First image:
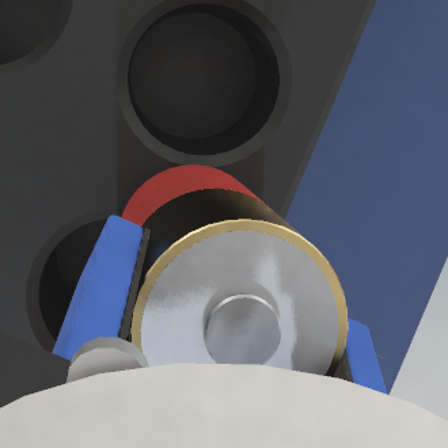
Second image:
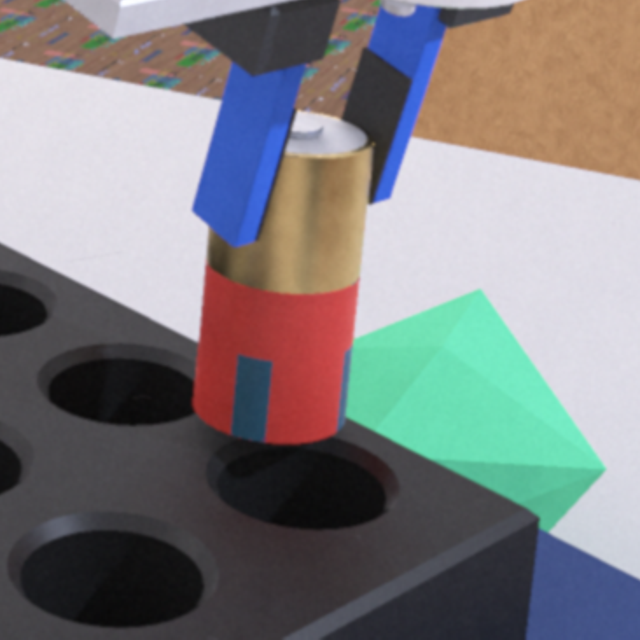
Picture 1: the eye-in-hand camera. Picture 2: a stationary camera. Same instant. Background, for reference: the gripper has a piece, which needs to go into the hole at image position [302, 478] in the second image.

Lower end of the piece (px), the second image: (268, 411)
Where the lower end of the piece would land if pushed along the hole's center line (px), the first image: (190, 234)
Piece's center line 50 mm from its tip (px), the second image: (295, 131)
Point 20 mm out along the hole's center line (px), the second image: (311, 367)

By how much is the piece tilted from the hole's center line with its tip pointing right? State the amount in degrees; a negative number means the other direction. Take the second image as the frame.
-1
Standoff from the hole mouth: 3 mm
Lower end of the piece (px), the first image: (191, 237)
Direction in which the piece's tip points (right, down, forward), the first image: [-0.13, -0.05, 0.99]

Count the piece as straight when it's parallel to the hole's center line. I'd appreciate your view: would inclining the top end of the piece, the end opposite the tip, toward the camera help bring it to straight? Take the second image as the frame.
Yes

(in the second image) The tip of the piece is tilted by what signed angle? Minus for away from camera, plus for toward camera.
+3°
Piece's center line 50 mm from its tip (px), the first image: (241, 330)
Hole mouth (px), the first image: (114, 296)
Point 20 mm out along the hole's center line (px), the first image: (110, 333)

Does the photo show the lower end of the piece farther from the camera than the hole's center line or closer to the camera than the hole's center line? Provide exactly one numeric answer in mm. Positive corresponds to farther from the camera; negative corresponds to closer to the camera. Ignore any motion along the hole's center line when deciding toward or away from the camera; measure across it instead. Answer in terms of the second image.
16

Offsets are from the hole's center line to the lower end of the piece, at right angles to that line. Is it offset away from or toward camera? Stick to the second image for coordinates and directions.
Away
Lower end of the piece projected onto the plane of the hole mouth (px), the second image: (267, 426)

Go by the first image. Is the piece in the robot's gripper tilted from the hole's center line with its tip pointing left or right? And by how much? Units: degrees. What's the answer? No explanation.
Left, 3°
